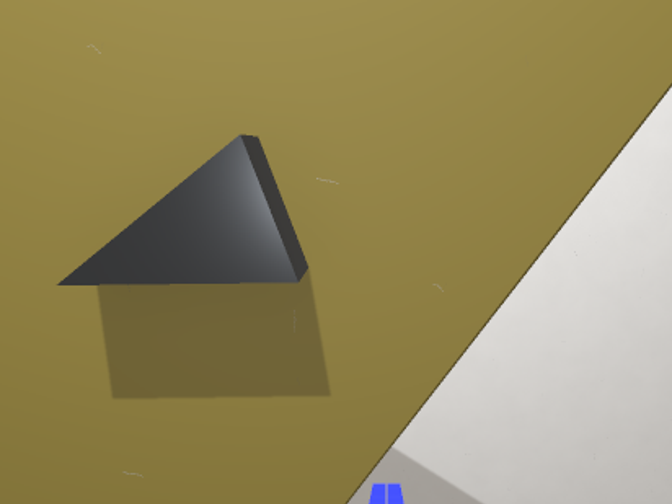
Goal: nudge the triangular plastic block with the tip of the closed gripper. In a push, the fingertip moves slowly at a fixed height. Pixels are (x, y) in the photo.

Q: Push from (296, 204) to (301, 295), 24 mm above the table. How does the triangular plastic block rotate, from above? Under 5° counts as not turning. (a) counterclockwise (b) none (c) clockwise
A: c
